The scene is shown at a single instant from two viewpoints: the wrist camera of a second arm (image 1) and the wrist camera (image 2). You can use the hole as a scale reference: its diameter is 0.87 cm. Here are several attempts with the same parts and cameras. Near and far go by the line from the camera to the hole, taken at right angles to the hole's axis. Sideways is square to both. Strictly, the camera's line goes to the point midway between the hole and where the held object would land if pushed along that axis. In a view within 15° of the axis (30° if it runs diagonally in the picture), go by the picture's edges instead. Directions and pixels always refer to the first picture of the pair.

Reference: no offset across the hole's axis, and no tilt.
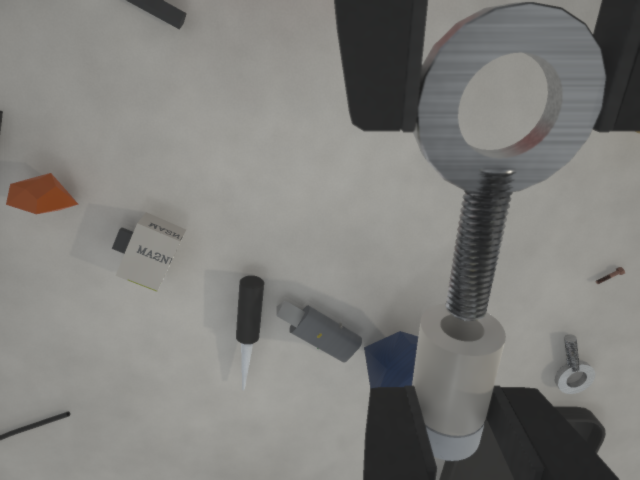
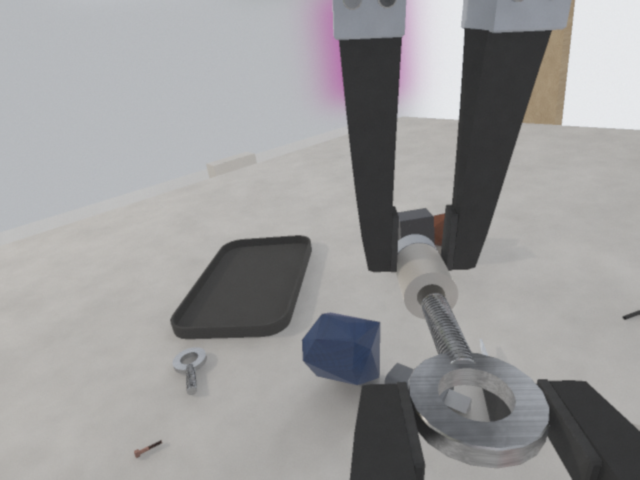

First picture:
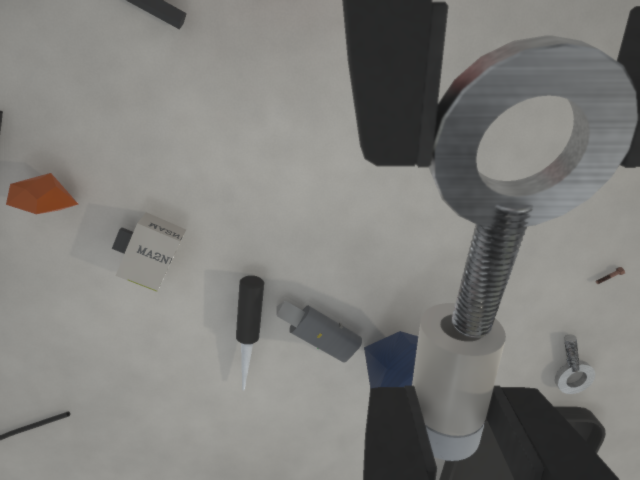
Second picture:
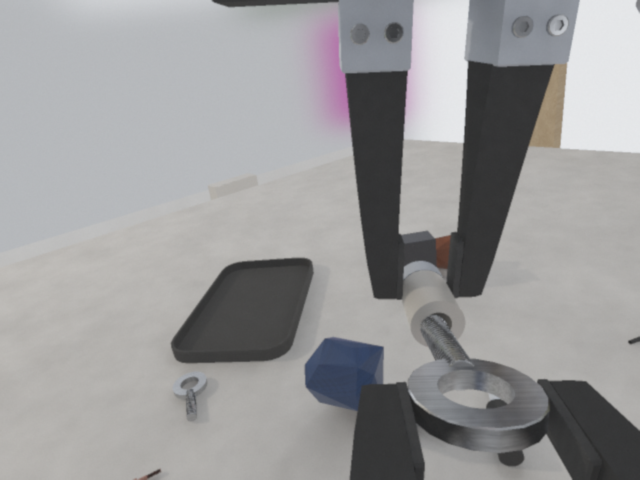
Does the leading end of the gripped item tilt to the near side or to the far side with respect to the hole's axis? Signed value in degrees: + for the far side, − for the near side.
9
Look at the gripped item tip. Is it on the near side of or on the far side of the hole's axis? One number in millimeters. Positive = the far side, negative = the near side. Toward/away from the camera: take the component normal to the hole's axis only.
0.8
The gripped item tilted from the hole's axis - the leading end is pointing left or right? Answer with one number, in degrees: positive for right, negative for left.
-4
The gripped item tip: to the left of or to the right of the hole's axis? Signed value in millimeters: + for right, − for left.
1.5
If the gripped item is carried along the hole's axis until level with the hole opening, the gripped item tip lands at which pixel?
(470, 326)
